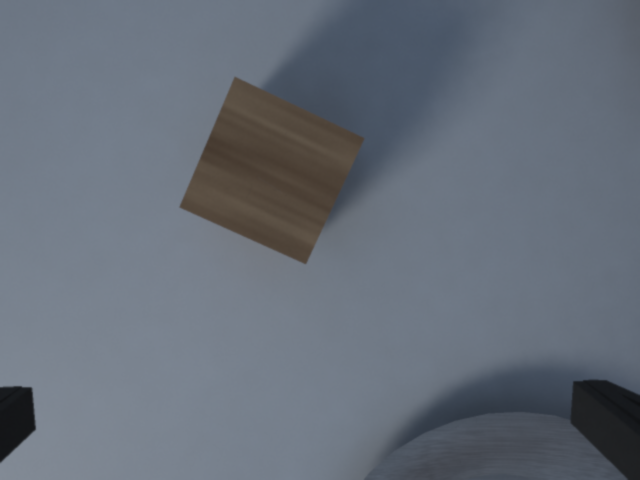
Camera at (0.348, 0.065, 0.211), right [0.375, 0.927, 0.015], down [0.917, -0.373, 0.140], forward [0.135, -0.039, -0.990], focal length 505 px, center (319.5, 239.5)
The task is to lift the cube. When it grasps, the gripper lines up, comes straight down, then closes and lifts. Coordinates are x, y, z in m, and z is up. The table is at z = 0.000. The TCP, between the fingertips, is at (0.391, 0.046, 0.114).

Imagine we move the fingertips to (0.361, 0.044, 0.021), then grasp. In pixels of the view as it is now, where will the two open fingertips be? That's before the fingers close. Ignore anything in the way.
(128, 221) and (415, 219)

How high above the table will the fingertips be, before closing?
0.021 m

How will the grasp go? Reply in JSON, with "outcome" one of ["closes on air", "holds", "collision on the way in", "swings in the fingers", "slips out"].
{"outcome": "slips out"}

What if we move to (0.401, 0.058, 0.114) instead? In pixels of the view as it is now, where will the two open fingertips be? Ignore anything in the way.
(107, 427) and (637, 421)

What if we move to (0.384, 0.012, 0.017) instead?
(82, 305) and (357, 303)

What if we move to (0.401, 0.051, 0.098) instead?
(110, 402) and (568, 396)

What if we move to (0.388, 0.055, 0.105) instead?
(91, 357) and (584, 352)

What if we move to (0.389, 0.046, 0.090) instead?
(84, 354) and (518, 349)

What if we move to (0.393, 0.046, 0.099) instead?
(75, 384) and (540, 378)

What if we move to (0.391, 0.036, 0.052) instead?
(110, 329) and (443, 325)
